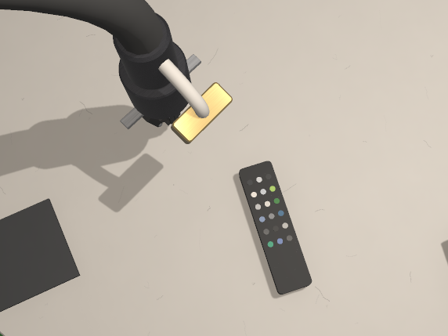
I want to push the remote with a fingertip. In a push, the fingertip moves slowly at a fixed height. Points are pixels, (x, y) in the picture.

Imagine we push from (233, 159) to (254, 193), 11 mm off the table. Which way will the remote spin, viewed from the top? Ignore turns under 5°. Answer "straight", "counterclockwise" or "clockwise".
straight
